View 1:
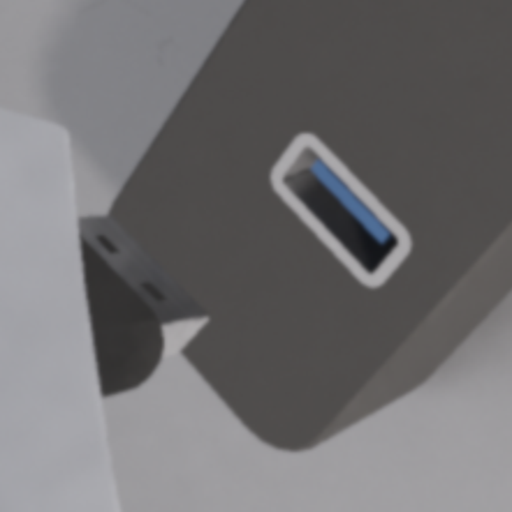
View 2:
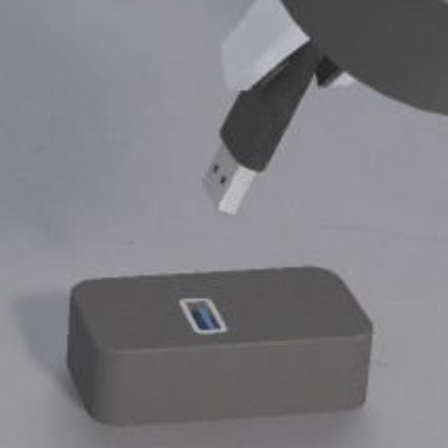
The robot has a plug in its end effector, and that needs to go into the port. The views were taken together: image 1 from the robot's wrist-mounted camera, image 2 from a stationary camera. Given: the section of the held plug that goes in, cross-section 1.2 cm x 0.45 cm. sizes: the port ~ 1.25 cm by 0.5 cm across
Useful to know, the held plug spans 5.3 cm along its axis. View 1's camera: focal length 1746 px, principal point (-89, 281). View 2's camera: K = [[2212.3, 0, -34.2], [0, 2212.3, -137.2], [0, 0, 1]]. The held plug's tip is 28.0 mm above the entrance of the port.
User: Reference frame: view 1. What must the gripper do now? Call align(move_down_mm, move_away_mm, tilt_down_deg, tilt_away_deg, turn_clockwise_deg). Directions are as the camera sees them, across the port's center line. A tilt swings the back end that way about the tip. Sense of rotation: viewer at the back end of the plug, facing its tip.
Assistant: align(0.8, 1.0, 6, 21, 2)
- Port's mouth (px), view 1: (339, 209)
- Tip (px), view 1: (142, 284)
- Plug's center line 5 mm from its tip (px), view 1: (116, 288)
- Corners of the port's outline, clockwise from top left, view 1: (307, 143), (401, 241), (371, 276), (280, 180)
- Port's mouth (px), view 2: (202, 315)
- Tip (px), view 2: (217, 199)
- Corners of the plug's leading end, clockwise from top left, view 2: (199, 183), (217, 188), (234, 216), (216, 210)
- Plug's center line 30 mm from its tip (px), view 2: (277, 81)
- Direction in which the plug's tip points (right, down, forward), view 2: [-0.40, 0.88, 0.26]
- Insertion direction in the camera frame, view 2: [-0.03, 0.95, 0.31]
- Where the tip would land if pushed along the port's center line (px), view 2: (208, 314)
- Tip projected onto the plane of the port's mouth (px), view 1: (344, 197)
